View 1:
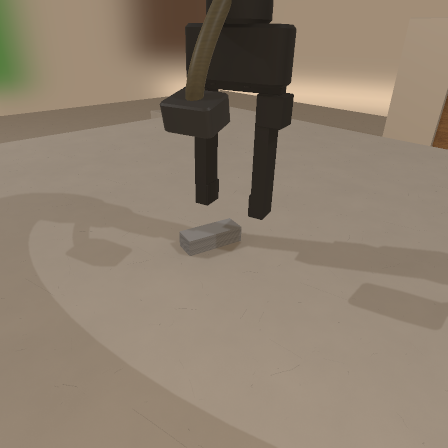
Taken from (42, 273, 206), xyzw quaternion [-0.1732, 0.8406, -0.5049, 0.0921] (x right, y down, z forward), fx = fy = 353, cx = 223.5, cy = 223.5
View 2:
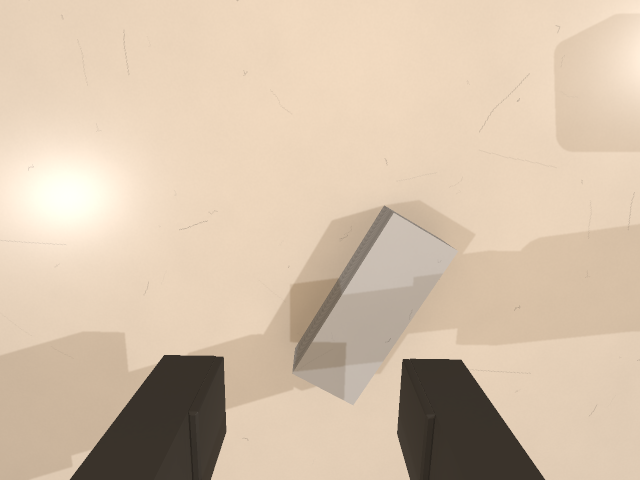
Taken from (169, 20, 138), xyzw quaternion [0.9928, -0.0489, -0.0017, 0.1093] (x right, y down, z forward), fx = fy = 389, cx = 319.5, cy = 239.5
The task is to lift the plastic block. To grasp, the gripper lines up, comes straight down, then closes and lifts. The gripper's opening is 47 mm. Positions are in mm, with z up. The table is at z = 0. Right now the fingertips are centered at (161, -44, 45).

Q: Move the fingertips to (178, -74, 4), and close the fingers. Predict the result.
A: A finger catches its edge, and pushes it aside.

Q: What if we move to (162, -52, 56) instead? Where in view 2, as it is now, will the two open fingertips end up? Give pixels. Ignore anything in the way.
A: (222, 450) and (412, 452)
